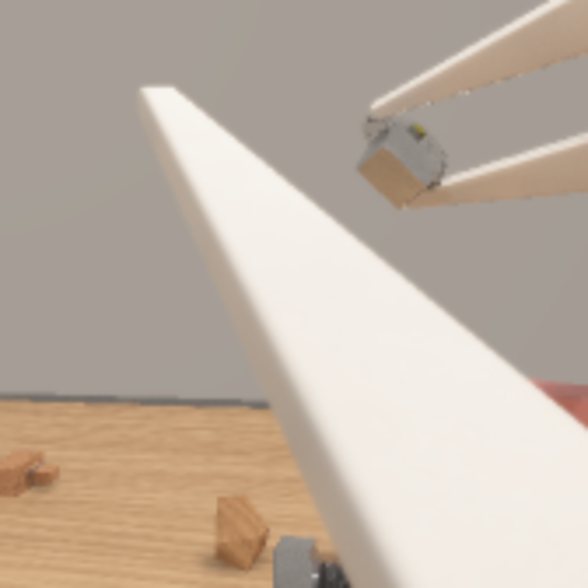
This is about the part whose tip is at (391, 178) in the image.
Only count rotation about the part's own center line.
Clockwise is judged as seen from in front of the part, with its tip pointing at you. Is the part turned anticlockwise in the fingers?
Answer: Yes

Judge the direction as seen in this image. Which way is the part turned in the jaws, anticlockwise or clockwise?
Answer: Anticlockwise
